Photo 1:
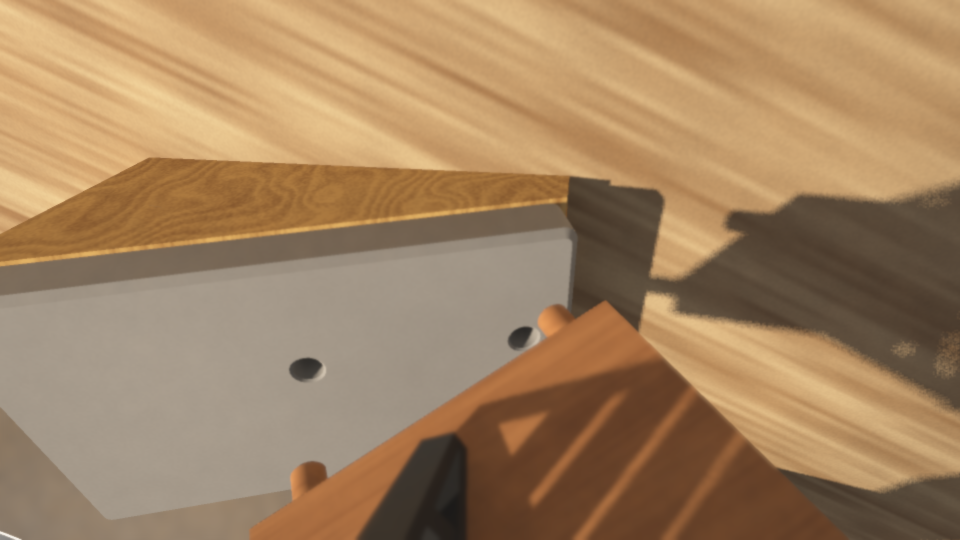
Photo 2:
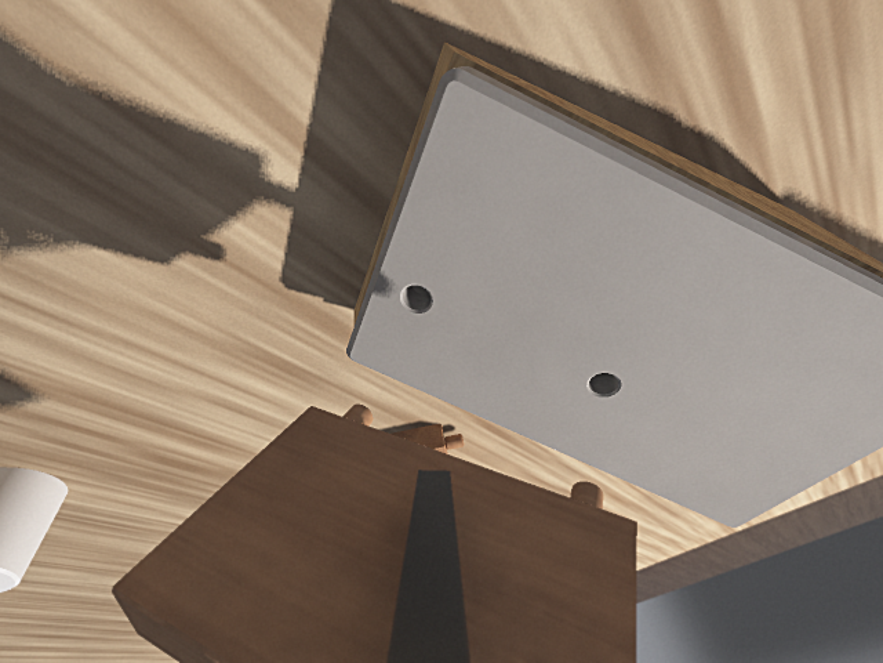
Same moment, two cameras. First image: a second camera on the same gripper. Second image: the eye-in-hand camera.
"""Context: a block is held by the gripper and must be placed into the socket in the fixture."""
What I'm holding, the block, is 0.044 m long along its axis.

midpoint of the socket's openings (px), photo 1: [418, 354]
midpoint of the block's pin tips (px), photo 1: [431, 391]
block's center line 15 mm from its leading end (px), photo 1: [466, 471]
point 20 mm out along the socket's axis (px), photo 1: [425, 435]
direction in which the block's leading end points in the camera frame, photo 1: [-0.39, -0.53, 0.76]
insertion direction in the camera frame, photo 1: [-0.16, -0.56, 0.81]
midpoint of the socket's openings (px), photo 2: [512, 343]
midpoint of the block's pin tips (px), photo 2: [465, 448]
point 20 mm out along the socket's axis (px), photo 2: [506, 409]
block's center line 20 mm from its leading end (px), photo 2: [420, 537]
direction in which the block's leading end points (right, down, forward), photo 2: [0.39, -0.44, 0.81]
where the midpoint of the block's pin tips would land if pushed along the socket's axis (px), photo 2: [478, 376]
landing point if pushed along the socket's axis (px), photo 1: [422, 307]

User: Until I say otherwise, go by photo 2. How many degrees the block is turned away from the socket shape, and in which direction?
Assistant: 21° counterclockwise

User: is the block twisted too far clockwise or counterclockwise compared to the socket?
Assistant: counterclockwise

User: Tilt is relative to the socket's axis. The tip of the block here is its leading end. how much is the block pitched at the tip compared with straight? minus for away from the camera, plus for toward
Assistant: -5°

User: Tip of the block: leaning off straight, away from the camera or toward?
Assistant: Away

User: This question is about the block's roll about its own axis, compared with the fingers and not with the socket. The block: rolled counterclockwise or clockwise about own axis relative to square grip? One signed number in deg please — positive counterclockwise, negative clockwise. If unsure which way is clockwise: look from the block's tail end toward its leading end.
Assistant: 1

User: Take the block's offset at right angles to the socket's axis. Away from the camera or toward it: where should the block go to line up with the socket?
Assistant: Toward it

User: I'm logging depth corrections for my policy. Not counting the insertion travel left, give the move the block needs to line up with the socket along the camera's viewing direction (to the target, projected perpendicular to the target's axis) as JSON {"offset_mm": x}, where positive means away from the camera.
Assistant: {"offset_mm": -11}

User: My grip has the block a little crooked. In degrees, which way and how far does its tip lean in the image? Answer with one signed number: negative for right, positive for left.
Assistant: -12°

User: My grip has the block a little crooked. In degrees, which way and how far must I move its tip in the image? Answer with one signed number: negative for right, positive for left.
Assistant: 12°

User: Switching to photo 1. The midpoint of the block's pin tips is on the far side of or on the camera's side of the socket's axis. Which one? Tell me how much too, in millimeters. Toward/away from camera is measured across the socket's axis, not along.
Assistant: 12 mm to the camera's side

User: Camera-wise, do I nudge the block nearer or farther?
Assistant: farther

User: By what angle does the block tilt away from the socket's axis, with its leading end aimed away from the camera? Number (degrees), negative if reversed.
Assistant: 0
